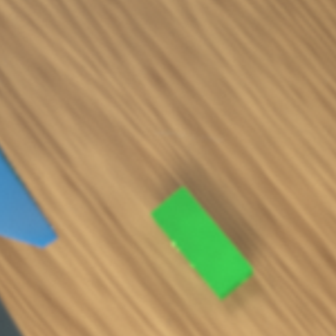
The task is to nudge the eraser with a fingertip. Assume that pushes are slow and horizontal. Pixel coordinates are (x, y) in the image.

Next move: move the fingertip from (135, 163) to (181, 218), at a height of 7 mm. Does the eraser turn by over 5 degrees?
No
